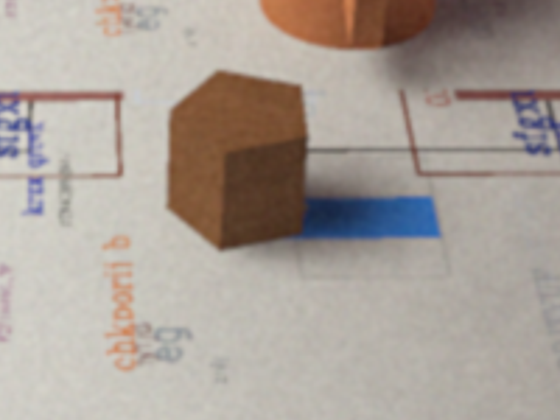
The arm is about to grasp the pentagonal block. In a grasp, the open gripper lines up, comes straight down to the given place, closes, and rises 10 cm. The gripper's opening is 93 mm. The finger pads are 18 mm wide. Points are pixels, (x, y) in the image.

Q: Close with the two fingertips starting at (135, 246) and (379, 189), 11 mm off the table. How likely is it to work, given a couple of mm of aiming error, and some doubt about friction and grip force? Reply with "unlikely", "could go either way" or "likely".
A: likely
